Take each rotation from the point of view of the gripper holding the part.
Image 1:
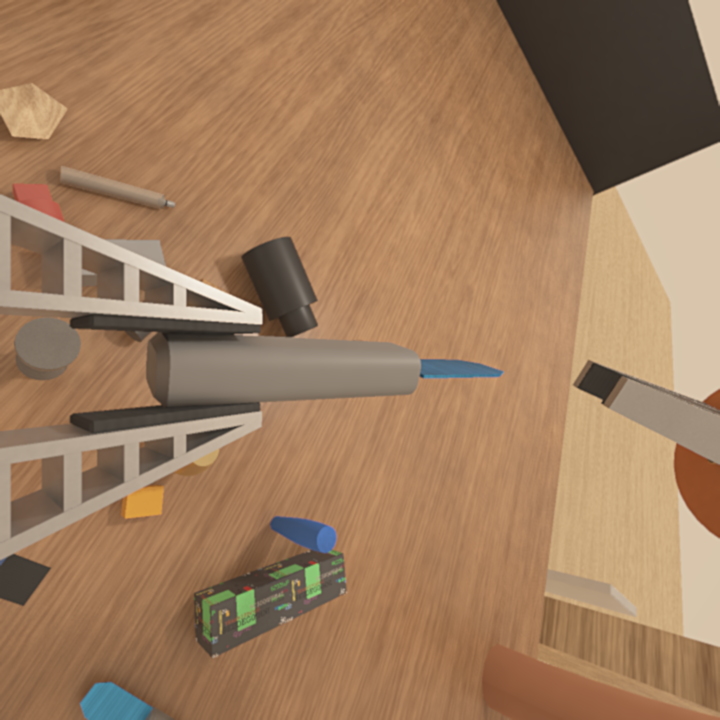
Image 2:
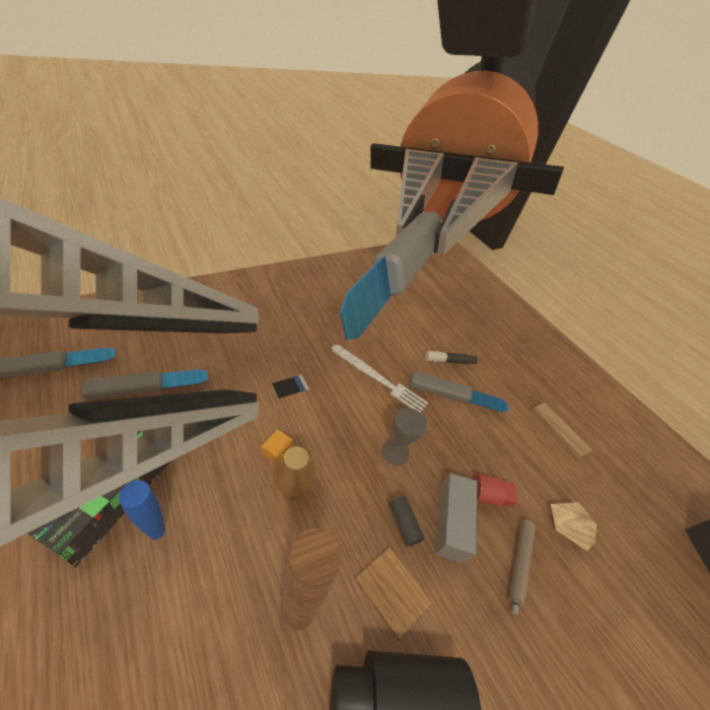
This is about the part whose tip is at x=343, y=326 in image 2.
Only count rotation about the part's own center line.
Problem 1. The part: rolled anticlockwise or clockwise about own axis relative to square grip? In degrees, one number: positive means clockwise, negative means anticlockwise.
14
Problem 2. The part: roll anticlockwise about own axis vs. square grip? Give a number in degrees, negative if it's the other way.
-14
